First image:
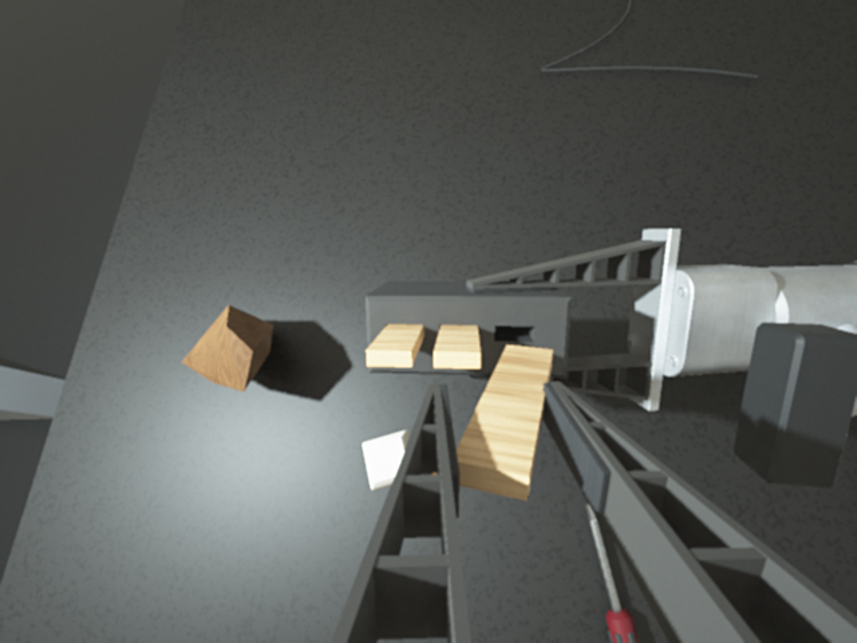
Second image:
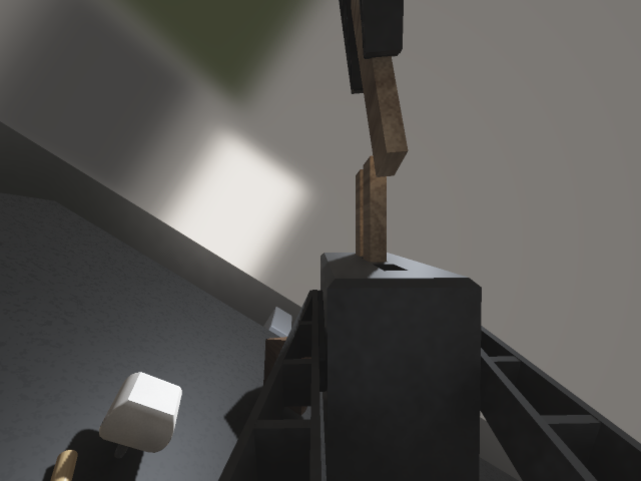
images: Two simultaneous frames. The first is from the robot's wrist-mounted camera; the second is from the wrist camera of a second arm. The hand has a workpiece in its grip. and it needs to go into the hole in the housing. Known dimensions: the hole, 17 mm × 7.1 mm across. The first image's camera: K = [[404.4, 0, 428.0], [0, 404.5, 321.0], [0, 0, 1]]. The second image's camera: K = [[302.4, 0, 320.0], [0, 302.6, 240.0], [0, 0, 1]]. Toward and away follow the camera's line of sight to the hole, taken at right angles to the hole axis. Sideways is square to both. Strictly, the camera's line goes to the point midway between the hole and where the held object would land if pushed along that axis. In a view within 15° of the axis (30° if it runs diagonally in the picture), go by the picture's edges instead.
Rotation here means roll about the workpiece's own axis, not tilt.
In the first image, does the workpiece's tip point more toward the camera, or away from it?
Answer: Away
